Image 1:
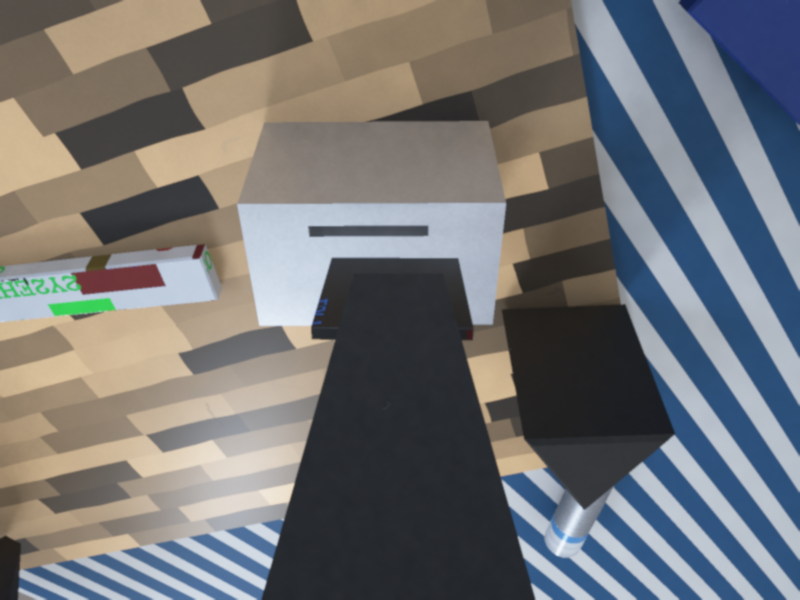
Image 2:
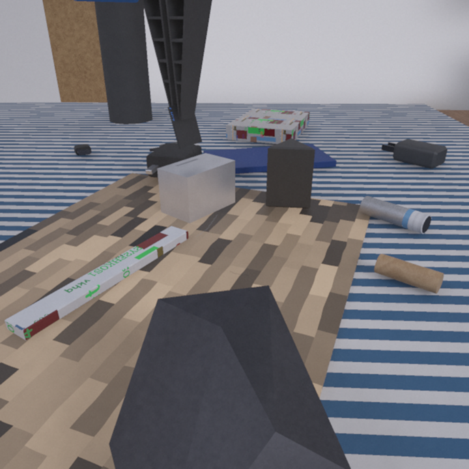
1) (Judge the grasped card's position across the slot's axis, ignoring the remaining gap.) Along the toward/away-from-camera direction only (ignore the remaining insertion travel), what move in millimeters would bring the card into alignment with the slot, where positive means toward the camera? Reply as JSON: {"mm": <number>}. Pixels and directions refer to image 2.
{"mm": 4.6}
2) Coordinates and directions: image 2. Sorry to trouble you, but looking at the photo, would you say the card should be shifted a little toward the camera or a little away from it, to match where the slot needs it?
toward
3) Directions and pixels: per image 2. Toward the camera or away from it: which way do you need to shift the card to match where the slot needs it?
Toward
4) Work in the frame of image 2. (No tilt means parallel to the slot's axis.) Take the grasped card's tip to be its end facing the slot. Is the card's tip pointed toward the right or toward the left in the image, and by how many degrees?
Toward the right, 12°
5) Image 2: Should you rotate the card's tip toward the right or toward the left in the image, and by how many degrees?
Toward the left, 12°
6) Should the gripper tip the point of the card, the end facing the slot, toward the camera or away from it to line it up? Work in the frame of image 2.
Away from it
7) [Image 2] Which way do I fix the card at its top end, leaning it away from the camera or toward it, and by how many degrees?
Toward the camera, 13°
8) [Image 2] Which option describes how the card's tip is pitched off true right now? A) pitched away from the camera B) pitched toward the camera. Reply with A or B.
B
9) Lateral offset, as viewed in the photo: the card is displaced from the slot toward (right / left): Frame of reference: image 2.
Right
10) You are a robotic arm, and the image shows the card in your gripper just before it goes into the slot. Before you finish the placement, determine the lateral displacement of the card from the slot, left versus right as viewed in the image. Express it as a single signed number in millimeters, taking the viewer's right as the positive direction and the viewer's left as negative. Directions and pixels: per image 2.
+3.2 mm
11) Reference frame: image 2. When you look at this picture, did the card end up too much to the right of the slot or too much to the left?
right
